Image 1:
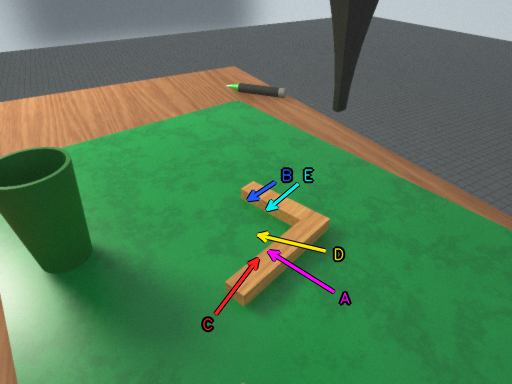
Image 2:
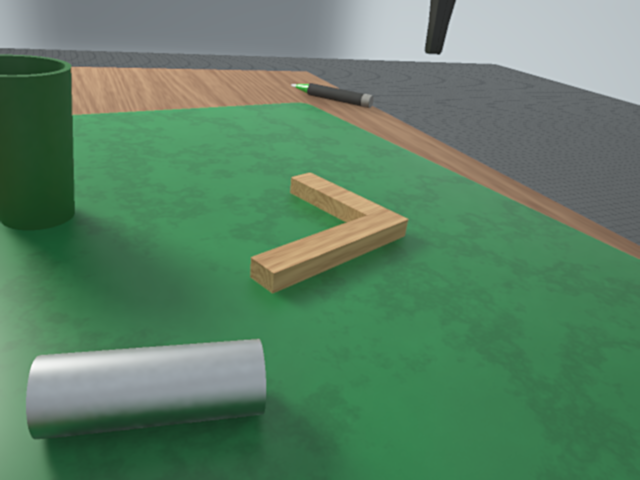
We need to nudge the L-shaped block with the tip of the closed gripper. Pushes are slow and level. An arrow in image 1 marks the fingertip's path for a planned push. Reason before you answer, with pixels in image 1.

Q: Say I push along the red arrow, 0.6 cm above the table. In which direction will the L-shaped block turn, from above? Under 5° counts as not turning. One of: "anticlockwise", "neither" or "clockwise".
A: Center of mass: (279, 231)
Path: (216, 313) to (257, 259)
Looking along the push, its line passes 0.1 cm left of the center of mass.
That leaves almost no lever to turn it.
Answer: neither
